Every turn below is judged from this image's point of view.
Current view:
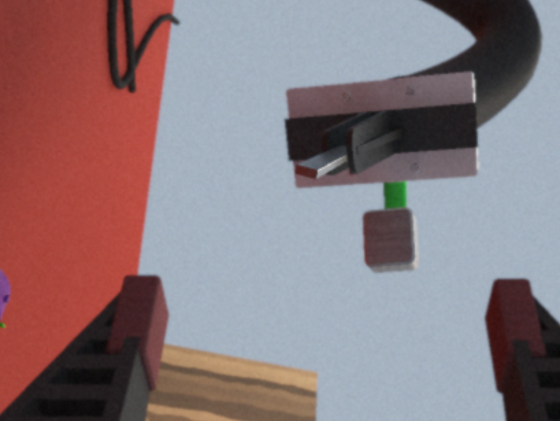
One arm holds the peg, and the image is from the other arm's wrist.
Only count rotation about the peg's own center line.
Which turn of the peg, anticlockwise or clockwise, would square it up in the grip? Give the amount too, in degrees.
18° anticlockwise
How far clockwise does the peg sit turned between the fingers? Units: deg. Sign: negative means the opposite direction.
18
